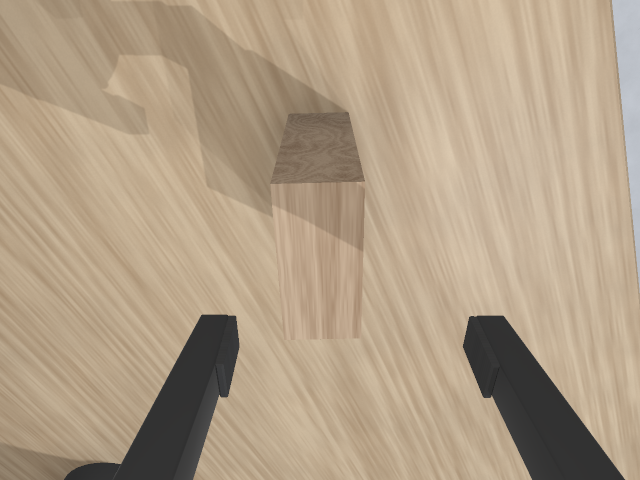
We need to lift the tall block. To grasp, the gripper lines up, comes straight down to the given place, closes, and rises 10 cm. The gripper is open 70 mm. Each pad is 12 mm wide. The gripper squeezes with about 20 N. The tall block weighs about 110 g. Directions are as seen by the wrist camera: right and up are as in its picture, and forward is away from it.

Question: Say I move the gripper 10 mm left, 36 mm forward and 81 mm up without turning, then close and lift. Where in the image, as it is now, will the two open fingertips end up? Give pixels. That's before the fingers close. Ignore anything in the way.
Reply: (229, 104) and (408, 105)

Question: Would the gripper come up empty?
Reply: Yes

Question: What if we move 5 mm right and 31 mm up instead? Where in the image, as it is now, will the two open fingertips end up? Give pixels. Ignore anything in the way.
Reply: (254, 231) and (481, 232)

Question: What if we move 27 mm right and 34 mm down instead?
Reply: (325, 441) and (552, 442)

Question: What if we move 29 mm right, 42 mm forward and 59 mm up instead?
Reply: (330, 162) and (504, 162)

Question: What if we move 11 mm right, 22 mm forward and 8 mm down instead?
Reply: (279, 339) and (473, 340)

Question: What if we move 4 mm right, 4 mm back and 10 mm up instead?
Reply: (250, 300) and (484, 301)

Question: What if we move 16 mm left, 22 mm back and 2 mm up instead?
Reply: (157, 342) and (430, 342)

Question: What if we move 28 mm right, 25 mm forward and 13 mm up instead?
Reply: (326, 281) and (518, 282)

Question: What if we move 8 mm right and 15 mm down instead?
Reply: (264, 378) and (491, 379)
